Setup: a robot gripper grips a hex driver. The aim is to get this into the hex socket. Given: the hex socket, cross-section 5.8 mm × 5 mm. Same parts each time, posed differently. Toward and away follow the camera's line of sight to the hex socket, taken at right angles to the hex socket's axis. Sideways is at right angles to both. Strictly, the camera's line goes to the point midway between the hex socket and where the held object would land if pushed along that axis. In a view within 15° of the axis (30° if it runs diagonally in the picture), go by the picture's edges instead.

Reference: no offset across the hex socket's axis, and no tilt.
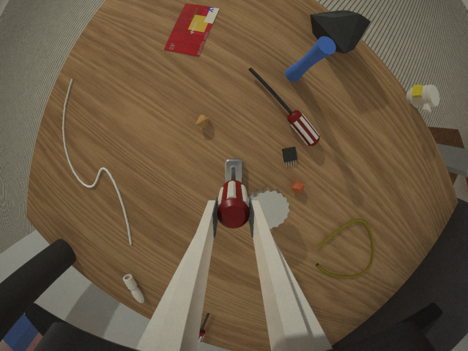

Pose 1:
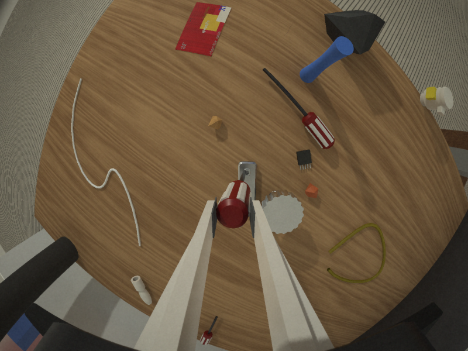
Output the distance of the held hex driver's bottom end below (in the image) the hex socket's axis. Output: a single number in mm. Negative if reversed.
-1
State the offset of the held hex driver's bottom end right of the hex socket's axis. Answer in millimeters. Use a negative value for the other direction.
-3
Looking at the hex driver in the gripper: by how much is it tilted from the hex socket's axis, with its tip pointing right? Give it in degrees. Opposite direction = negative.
3.7
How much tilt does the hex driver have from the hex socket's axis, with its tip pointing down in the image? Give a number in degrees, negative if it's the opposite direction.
0.3
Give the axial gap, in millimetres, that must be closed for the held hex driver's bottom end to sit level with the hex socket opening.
Unclear from nearly end-on: probably 0 to 15 mm. A side view would settle it.

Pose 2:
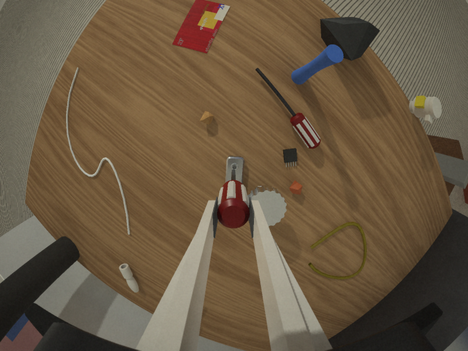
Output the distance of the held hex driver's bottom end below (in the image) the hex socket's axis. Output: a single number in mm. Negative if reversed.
2
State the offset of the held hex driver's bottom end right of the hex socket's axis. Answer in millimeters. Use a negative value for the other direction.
-1
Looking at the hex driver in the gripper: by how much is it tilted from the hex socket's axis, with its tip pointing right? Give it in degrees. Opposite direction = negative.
-0.3
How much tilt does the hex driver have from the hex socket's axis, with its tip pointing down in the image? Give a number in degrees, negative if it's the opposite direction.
1.8
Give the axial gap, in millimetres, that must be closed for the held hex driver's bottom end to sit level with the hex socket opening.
Unclear from nearly end-on: probably 1 to 28 mm. A side view would settle it.

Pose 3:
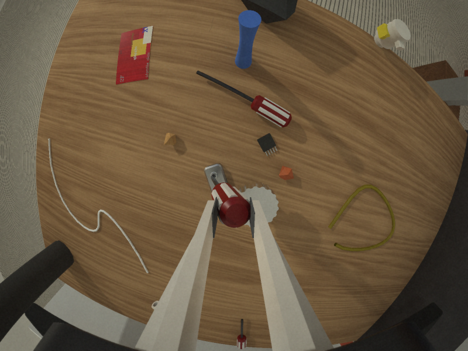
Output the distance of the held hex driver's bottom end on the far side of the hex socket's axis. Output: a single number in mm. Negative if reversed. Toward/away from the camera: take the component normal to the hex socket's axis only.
2
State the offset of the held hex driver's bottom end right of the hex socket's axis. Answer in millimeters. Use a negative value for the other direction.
-1
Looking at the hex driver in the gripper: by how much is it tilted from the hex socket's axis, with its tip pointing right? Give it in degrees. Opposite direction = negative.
-10.0
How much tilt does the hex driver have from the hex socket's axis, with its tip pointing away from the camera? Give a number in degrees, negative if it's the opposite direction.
8.6
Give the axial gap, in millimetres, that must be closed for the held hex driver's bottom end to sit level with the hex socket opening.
Unclear from nearly end-on: probably 0 to 15 mm. A side view would settle it.

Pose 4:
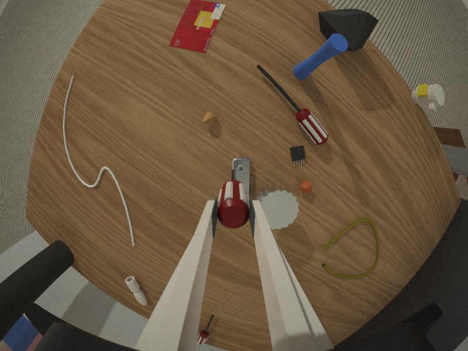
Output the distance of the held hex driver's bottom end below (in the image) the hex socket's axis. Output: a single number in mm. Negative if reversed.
3
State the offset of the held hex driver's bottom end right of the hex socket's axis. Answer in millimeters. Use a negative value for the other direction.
-10
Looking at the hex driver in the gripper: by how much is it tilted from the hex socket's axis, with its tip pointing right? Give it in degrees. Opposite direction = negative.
0.0
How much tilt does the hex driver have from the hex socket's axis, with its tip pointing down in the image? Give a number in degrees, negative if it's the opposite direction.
0.0
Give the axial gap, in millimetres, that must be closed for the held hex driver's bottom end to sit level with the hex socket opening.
Unclear from nearly end-on: probably 0 to 15 mm. A side view would settle it.

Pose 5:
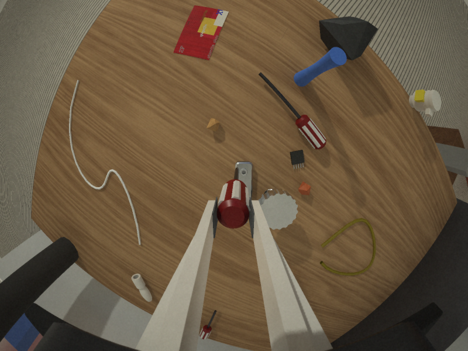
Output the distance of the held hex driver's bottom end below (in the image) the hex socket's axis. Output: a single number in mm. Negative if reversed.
-7
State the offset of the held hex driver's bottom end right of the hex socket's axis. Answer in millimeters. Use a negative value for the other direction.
-9
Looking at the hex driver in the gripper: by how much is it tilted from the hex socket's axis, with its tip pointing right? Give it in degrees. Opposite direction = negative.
2.1
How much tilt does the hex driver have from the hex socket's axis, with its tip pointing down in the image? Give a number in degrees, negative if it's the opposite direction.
0.0
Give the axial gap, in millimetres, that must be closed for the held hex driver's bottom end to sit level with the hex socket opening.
Unclear from nearly end-on: probably 2 to 28 mm. A side view would settle it.

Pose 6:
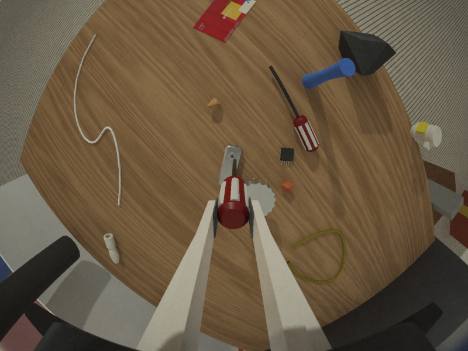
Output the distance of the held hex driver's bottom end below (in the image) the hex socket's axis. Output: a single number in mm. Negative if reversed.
0
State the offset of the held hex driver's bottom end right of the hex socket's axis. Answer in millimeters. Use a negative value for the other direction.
4
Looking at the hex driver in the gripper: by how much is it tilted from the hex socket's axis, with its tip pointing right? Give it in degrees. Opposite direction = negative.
-0.4
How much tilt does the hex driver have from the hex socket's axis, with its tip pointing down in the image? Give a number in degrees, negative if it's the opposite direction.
-2.0
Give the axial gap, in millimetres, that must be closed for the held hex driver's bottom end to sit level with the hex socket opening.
Unclear from nearly end-on: probably 13 to 40 mm. A side view would settle it.

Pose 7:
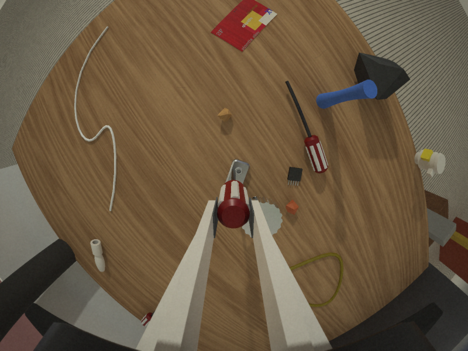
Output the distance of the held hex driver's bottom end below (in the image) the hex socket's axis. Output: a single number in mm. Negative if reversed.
-2
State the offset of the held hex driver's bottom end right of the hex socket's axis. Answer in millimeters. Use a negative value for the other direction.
-7
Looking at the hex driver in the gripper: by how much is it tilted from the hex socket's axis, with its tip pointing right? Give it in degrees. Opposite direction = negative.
0.0
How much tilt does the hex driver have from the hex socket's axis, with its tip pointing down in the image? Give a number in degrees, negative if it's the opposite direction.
0.0
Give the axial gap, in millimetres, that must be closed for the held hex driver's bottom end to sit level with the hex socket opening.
Unclear from nearly end-on: probably 0 to 19 mm. A side view would settle it.
